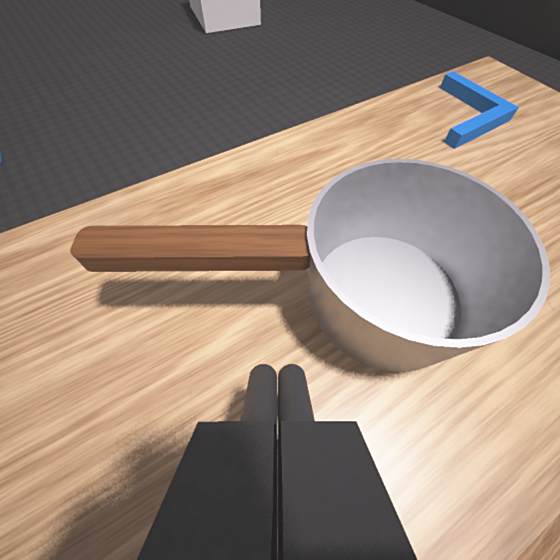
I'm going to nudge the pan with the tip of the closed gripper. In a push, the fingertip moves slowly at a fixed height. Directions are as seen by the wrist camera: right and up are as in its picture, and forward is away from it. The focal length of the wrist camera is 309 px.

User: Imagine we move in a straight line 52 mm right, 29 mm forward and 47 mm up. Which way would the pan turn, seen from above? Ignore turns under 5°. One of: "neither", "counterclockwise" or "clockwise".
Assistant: neither

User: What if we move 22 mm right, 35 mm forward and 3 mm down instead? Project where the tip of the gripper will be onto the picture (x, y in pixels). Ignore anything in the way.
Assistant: (316, 369)
